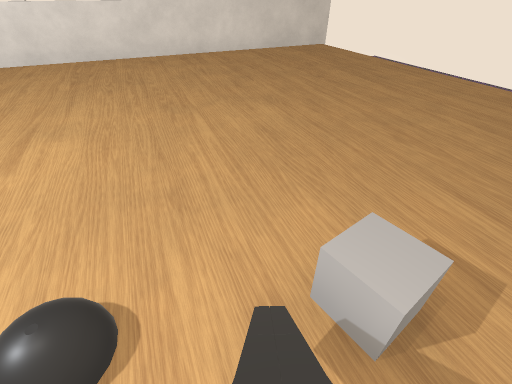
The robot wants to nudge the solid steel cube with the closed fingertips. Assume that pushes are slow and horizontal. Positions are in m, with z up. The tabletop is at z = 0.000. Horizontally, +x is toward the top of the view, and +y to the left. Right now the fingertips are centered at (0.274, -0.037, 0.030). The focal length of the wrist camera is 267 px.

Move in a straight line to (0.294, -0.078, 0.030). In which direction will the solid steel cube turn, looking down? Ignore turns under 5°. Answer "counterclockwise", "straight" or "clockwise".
straight

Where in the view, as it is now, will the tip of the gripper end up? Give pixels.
(354, 281)

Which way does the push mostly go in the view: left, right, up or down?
right

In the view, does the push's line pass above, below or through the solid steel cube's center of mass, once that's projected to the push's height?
Through it

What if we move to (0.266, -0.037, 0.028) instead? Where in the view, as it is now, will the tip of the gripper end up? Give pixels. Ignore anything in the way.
(270, 344)

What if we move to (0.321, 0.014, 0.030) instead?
(175, 239)

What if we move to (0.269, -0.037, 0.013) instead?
(269, 354)
